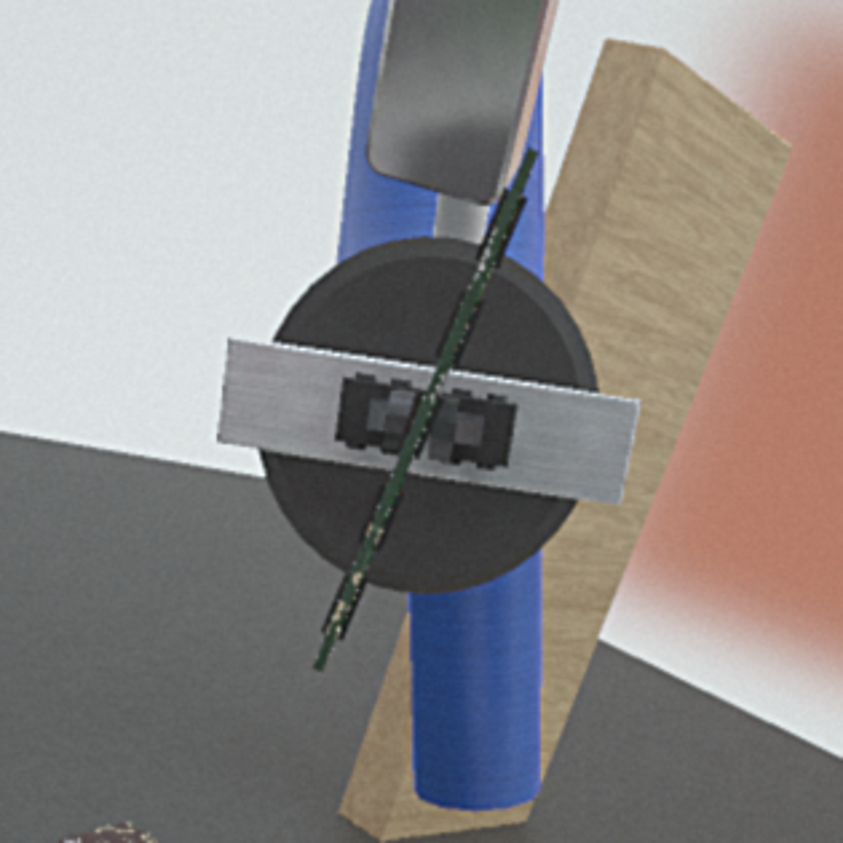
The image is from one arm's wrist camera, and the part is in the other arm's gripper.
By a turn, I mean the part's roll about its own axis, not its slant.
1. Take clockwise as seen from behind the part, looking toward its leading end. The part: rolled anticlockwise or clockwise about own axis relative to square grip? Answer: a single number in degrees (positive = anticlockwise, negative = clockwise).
14
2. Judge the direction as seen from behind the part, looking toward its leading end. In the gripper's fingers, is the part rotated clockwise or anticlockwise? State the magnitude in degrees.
14° anticlockwise
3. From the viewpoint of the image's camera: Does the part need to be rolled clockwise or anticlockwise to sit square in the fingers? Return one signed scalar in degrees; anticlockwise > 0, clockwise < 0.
14
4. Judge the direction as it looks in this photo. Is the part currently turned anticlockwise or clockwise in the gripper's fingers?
Clockwise
